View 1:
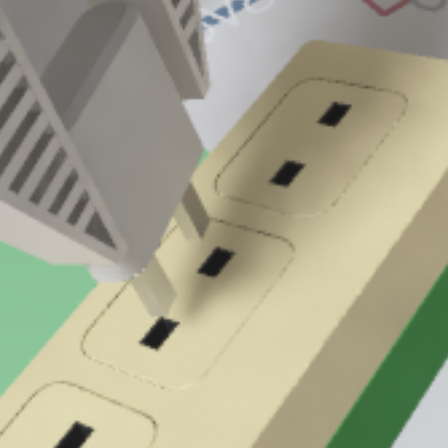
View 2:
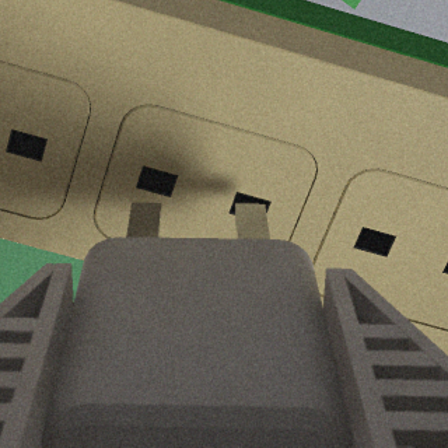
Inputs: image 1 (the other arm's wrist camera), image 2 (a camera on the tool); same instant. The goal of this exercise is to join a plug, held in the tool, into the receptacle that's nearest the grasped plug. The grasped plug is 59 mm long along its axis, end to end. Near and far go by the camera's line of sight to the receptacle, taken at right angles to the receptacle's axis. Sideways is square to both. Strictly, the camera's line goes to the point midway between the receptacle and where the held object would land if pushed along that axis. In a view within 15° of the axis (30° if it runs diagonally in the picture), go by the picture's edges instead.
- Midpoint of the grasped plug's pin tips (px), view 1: (182,268)
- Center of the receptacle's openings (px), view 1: (188,297)
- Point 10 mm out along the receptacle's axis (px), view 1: (171,267)
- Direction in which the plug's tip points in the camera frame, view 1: [0.29, 0.71, 0.64]
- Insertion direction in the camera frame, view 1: [0.29, 0.71, 0.64]
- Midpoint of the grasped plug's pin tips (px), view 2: (198,210)
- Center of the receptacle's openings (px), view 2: (203,194)
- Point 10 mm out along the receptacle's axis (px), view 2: (203,220)
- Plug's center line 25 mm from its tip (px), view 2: (197,289)
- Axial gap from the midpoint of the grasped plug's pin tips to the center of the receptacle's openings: 8.5 mm
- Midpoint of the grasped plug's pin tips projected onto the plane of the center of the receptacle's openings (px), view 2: (198,188)
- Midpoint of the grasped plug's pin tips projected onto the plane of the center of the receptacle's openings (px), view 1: (196,293)

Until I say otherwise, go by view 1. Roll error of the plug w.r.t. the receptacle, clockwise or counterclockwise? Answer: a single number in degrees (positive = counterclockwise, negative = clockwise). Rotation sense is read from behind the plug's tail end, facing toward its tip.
+17

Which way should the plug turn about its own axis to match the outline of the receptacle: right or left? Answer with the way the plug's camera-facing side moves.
Left

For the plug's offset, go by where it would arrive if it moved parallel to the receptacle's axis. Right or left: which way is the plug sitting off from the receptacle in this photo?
right

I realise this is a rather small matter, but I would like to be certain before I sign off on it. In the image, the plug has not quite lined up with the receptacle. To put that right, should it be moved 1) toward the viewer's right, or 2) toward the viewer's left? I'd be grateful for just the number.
2
